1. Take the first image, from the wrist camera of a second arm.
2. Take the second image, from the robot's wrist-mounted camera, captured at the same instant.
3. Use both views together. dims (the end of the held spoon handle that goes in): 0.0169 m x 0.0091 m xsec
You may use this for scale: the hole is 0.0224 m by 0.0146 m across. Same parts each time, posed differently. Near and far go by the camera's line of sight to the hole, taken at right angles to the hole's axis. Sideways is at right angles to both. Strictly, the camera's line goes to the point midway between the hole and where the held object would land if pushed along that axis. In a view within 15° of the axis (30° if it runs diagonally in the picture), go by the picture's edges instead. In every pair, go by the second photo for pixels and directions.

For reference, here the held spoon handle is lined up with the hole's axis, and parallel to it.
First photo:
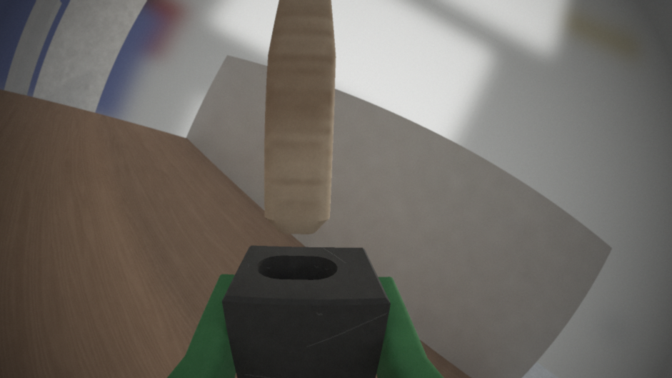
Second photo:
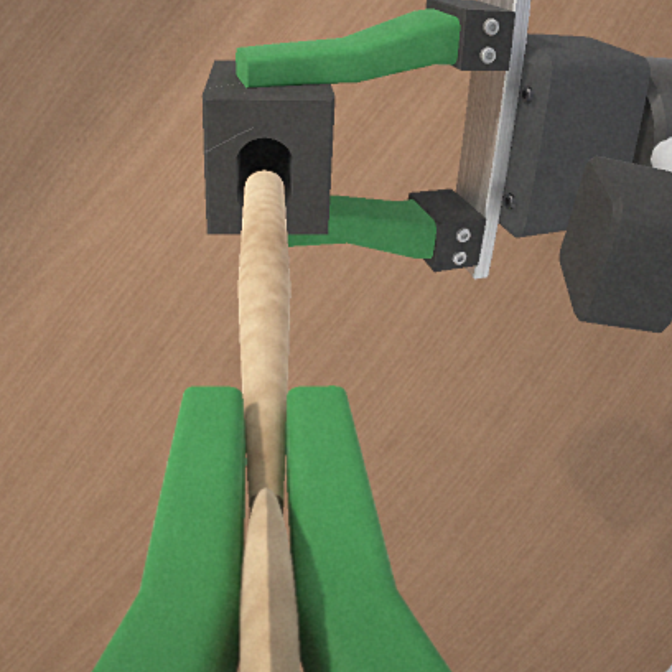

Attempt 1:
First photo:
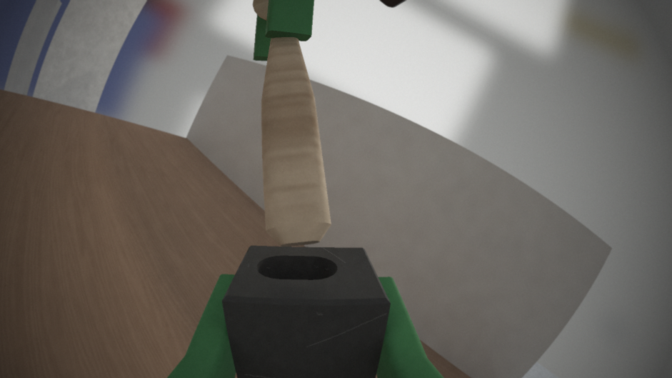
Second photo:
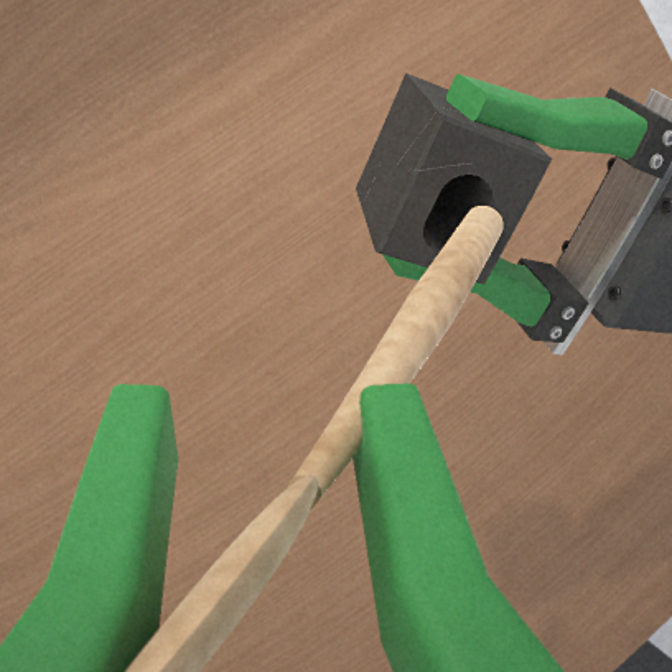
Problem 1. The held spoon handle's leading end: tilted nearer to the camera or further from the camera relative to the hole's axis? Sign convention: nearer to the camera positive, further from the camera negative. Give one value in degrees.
-22

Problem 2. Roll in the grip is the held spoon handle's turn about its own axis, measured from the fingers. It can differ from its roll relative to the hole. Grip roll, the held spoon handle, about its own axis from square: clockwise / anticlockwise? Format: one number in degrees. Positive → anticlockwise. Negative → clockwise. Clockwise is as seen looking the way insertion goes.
-21

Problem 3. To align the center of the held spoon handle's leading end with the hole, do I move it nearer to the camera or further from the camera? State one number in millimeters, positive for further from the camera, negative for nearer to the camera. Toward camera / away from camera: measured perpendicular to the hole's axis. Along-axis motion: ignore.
-2.0

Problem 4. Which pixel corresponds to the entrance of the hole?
(458, 215)

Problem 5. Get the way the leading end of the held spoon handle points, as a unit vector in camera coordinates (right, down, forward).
[0.47, -0.33, 0.82]

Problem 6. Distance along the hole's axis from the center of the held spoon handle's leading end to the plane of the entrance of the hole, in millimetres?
8.1 mm

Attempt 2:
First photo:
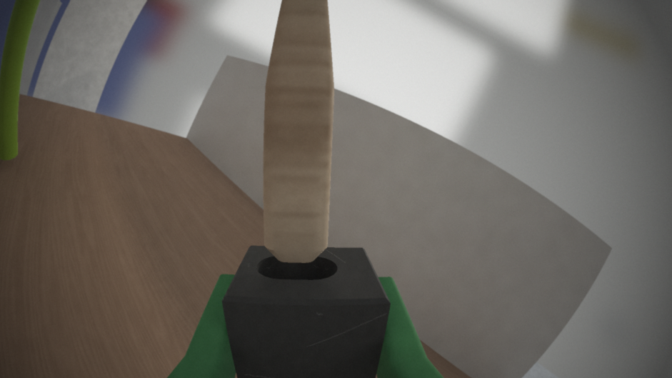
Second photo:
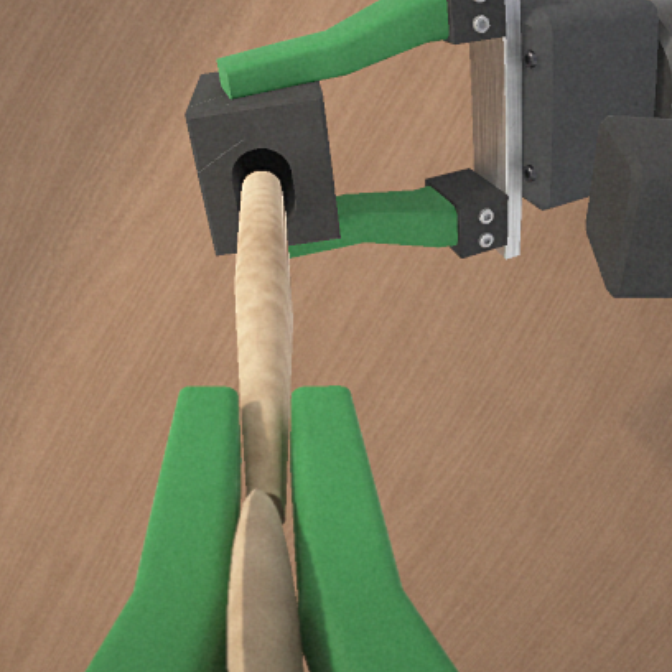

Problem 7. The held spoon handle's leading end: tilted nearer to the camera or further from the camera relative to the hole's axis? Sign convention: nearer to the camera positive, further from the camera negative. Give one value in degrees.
0

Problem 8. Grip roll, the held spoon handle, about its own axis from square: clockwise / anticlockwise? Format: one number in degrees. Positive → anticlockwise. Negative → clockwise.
9

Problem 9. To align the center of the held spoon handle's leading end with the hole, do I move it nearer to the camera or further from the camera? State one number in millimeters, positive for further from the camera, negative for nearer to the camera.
-0.3

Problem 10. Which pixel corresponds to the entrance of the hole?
(264, 191)

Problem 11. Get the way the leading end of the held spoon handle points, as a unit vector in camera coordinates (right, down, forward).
[-0.05, -0.44, 0.90]

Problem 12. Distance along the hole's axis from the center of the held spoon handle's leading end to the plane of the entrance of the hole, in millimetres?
2.6 mm
